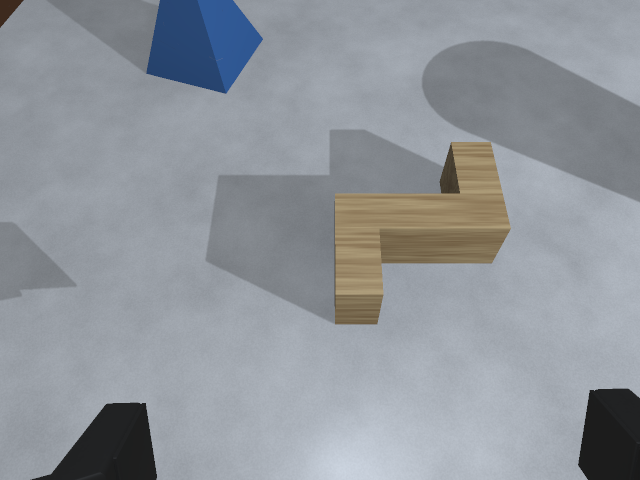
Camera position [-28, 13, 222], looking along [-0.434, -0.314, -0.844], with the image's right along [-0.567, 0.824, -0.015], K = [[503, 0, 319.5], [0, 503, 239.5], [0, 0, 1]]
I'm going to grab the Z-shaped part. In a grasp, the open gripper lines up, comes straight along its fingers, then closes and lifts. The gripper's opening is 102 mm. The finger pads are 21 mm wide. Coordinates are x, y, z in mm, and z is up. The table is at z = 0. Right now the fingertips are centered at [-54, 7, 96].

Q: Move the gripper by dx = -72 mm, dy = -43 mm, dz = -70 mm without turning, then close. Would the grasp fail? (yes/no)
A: no

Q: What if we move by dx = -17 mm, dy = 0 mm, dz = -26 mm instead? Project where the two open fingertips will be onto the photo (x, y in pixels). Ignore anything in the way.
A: [218, 406] and [563, 396]

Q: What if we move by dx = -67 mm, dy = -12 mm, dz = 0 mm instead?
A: [280, 222] and [618, 212]
